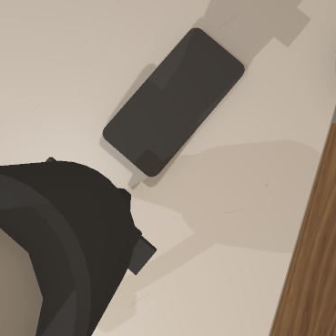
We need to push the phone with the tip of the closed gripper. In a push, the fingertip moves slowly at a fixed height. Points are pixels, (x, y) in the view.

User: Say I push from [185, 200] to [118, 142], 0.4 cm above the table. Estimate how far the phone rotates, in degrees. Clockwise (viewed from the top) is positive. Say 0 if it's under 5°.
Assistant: 28
